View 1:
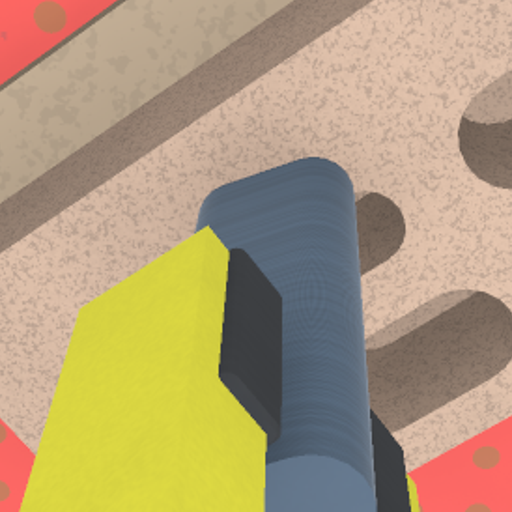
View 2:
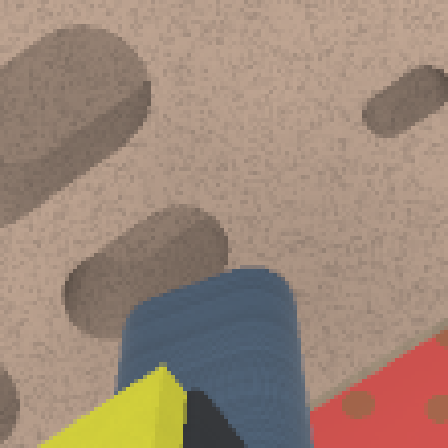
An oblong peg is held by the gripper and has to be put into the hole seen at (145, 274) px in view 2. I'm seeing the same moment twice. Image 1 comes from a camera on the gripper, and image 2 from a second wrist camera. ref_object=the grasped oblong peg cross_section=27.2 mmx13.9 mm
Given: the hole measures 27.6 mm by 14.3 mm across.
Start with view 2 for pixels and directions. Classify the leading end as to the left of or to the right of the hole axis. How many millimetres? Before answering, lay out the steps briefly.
Leading end at (209, 322), hole at (145, 274)
Gap along the axis ≈ 0.3 mm
Pushed straight in, it lands at (209, 321)
Its miss has a component of 68.5 px to the right
Scale that way ≈ 6.64 px/mm
Offset = 68.5 / 6.64 = 10.3 mm
Answer: Right, 10.3 mm
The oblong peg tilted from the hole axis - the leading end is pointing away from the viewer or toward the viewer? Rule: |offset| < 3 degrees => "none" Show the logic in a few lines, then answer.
If it were straight, the oblong peg would be seen about 24° from end-on
It's seen about 25° from end-on
Its rear end leans 25 - 24 = 1° away from the viewer, so its leading end points toward the viewer
Answer: none
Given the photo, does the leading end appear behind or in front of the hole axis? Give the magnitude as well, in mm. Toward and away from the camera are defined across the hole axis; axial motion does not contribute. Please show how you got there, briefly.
View 2: leading end at (209, 322), hole at (145, 274)
View 1: leading end at (276, 208), hole at (331, 249)
Let g be the gap along the axis, d the offset away from view 2's camera, and s the offset to the right in view 2
s ≈ 10.3 mm
In view 2 it looks 5.8 mm out along the axis: 0.38 g + 0.92 d - 0.06 s = 5.8
In view 1 it looks -7.5 mm out along the axis: 0.43 g - 0.89 d - 0.15 s = -7.5
Solving: g = 0.3 mm, d = 6.8 mm
Answer: Behind, 6.8 mm
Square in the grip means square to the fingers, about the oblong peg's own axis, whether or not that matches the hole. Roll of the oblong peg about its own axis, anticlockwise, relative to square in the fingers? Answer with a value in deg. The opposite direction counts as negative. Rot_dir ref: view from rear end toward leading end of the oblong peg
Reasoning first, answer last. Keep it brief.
Across its leading end, its midline runs from (127, 351) to (292, 294)
Square in the fingers, that would run from (138, 368) to (282, 275)
So it's rolled about 15° clockwise
Answer: -15
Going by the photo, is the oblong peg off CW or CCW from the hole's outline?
It's off 15° CW.
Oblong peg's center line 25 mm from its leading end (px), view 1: (271, 271)
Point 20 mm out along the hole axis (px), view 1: (334, 303)
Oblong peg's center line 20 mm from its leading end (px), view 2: (208, 383)
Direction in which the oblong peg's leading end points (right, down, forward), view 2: [-0.02, -0.50, 0.86]
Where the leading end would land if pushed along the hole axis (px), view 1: (276, 207)
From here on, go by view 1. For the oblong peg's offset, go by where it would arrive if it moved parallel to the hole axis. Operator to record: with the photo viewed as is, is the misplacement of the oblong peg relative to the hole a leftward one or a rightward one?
Leftward
